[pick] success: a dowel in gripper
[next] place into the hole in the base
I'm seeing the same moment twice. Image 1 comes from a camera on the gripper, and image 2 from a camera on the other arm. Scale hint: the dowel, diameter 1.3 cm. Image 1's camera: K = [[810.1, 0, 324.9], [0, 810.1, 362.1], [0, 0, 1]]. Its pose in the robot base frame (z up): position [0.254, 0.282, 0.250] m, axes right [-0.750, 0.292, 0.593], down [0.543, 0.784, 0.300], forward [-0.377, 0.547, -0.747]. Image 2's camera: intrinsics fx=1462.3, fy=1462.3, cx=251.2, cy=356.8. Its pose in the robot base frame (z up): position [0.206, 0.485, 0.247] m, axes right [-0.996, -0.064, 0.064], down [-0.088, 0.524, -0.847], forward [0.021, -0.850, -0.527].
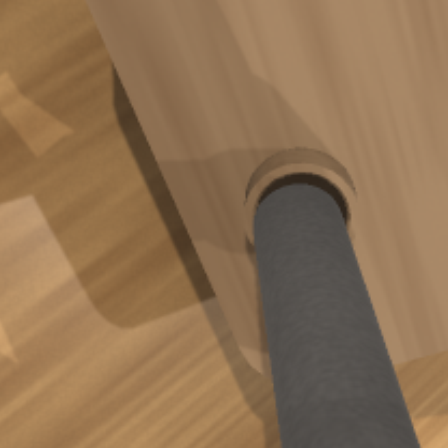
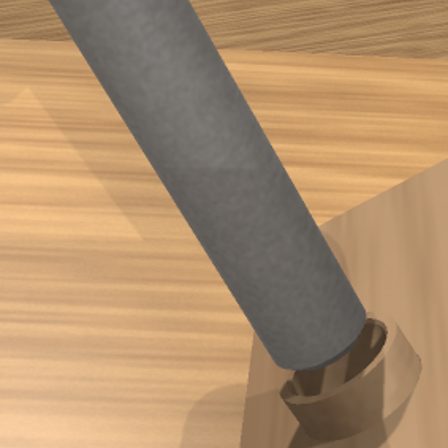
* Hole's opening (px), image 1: (301, 218)
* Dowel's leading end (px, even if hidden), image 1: (296, 220)
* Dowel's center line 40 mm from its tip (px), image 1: (335, 387)
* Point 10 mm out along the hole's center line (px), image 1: (303, 249)
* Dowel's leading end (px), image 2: (325, 345)
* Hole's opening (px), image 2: (336, 356)
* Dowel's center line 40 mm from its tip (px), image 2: (166, 78)
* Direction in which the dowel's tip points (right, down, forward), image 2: [0.47, 0.74, 0.49]
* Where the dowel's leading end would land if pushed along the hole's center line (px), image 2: (332, 355)
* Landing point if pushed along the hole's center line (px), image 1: (296, 215)

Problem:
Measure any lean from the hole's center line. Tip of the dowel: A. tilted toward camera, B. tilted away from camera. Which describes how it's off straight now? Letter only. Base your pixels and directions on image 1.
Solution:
A

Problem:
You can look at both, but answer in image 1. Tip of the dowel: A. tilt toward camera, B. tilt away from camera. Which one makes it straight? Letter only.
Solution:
B

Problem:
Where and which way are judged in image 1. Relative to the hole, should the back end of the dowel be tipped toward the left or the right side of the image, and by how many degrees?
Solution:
Toward the left side, 5.0 degrees

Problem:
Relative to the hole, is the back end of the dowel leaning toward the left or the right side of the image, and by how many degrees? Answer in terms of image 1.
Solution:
Toward the right side, 5.0 degrees

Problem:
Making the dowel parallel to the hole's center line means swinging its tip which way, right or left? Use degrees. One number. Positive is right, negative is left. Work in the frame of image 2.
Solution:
3.1

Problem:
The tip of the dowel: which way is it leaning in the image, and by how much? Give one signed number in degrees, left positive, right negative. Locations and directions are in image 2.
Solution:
3.1°

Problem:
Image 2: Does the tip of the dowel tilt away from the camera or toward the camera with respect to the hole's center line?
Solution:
Away

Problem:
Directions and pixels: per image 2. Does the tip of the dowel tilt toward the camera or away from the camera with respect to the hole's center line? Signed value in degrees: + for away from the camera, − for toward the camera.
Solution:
4.4
